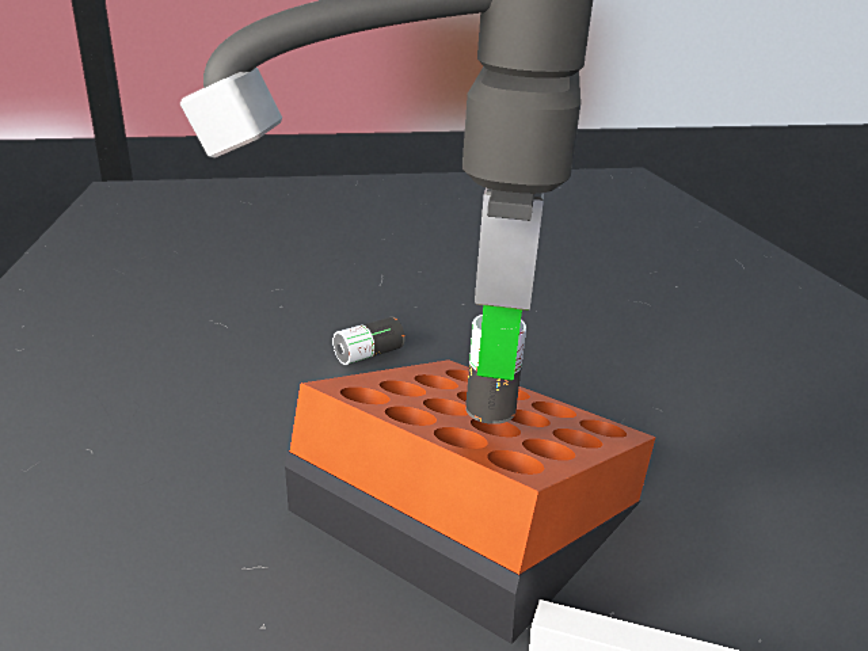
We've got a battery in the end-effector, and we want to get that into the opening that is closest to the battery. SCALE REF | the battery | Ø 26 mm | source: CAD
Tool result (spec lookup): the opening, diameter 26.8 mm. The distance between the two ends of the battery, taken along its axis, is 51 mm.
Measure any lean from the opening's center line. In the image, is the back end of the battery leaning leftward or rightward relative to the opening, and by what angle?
Leftward, 5°

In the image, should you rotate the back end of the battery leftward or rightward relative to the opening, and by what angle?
Rightward, 5°

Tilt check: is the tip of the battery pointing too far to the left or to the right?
right

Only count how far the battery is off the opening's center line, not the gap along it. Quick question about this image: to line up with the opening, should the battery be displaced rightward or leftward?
It should be displaced rightward.

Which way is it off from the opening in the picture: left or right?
Left

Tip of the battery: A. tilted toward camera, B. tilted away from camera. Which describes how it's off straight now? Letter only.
B

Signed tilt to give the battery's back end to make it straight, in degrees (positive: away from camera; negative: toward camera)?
+17°

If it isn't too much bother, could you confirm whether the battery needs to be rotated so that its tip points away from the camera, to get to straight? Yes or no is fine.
No
